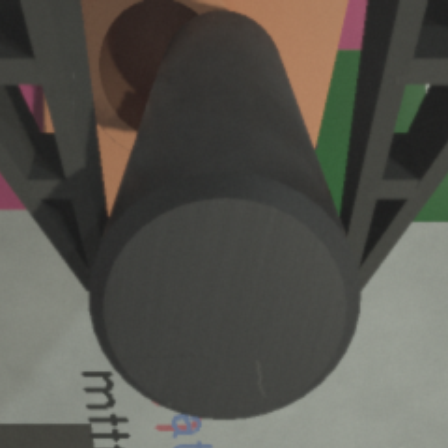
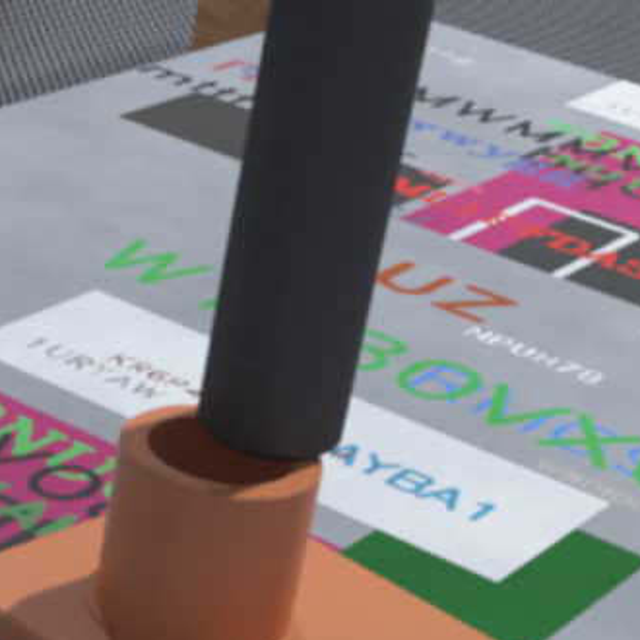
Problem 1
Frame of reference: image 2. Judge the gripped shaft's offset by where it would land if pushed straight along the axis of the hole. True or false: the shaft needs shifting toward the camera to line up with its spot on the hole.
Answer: True
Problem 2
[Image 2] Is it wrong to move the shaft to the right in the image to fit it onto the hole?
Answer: Yes
